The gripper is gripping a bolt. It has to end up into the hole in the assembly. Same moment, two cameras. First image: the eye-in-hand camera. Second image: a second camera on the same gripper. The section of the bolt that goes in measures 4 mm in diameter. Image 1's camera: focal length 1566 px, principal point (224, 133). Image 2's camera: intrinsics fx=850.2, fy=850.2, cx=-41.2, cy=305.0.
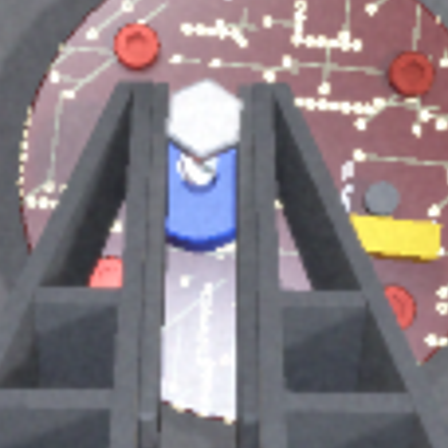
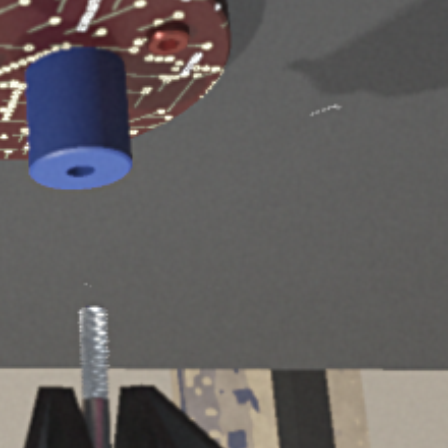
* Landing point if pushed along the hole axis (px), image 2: (84, 166)
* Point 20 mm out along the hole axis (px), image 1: (199, 150)
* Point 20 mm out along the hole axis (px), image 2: (88, 304)
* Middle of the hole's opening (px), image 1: (199, 176)
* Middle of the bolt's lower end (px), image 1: (196, 165)
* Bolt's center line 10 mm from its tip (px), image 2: (95, 380)
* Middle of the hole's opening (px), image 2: (80, 171)
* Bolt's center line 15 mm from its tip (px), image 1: (200, 138)
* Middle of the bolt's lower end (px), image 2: (92, 308)
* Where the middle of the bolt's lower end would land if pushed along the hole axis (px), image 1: (197, 191)

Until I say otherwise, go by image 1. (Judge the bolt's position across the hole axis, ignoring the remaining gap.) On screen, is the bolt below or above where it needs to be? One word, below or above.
below

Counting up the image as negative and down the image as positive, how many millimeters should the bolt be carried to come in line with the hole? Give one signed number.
-1.7 mm

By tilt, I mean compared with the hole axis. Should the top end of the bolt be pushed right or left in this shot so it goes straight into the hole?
Left.

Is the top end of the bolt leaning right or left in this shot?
Right.

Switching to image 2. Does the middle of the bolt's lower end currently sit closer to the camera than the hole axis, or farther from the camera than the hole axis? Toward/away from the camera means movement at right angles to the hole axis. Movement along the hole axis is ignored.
Closer
